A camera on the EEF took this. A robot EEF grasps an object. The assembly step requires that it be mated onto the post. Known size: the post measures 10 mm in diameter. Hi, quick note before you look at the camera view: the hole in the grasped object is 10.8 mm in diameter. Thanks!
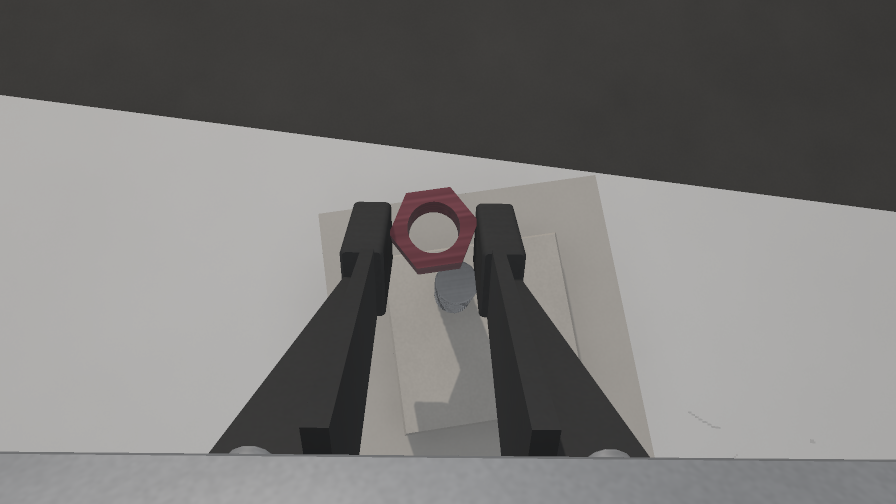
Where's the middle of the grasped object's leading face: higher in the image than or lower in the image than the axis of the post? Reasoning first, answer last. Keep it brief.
Leading end at (433, 236), post at (456, 282)
Gap along the axis ≈ 3.4 mm
Pushed straight on, it lands at (433, 239)
Its miss has a component of 42.6 px toward the top of the picture
Scale that way ≈ 4.4 px/mm
Offset = 42.6 / 4.4 = 9.7 mm
Answer: higher
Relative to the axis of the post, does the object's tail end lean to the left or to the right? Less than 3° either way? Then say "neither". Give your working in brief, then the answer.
Leading end at (433, 236)
10 mm back along its center line: (433, 225)
If it were straight, that would be at (433, 225)
The difference has a component of 0.0 px to the left
At about 4.96 px/mm, that's 0.0 / 4.96 = 0.0 mm
Its tail end leans asin(0.0 / 10) = 0° that way
Answer: neither
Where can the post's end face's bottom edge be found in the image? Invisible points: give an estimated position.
(457, 303)
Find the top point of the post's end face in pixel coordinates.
(456, 260)
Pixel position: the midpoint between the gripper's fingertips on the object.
(433, 233)
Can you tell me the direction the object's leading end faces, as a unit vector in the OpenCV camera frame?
[-0.01, 0.19, 0.98]
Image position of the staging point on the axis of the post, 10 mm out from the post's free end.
(459, 275)
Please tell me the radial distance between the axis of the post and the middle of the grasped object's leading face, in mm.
11.0
